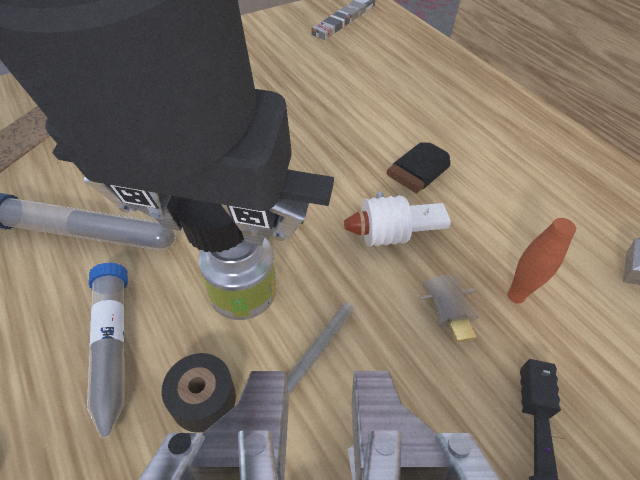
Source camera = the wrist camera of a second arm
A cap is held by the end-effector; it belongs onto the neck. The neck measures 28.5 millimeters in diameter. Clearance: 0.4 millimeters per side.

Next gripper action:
Tilt the cap's tail end 4° right, pivoting on its bottom. Shift the cap 6 mm right and 2 mm to the far side. Then guide it straight on.
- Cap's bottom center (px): [218, 226]
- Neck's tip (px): [233, 240]
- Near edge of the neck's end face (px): [237, 260]
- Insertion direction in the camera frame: [-0.03, 0.62, 0.78]
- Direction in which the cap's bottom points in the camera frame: [0.04, 0.63, 0.78]
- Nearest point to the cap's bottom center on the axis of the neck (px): [229, 221]
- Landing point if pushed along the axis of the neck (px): [223, 245]
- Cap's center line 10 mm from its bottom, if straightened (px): [216, 213]
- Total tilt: 4°
